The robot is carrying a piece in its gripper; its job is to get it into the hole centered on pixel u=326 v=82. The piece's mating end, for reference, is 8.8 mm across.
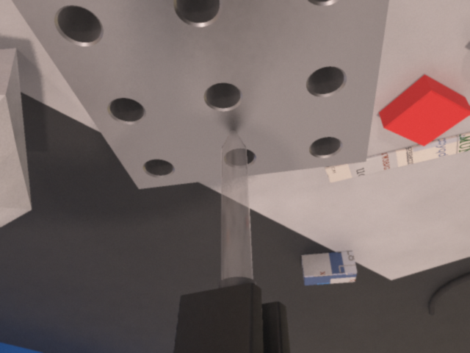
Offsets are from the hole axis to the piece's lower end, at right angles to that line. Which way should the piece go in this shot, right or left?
It should go right.
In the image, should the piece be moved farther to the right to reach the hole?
Yes
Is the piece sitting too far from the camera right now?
Yes
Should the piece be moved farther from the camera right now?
No
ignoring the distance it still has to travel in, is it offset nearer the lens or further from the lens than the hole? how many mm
further from the lens, 18 mm
